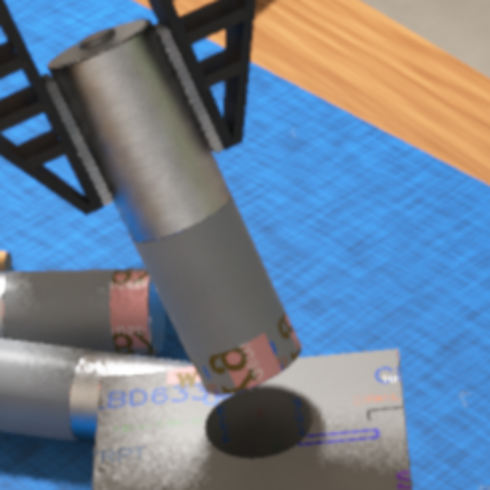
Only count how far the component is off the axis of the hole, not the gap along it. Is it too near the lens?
No
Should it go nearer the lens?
Yes
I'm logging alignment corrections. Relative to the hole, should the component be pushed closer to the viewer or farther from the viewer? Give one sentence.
It should be pushed closer to the viewer.
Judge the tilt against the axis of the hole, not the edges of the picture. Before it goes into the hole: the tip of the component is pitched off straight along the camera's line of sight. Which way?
Toward the lens
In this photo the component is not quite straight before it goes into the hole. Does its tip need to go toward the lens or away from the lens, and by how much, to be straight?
Away from the lens, 19°
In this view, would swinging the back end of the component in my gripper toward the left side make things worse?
Yes
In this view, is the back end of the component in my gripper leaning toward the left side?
Yes
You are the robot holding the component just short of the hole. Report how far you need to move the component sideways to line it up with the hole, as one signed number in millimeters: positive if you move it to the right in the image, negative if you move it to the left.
-0.7 mm
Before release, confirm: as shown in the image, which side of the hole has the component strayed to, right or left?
Right
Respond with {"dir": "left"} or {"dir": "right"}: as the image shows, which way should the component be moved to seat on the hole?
{"dir": "left"}
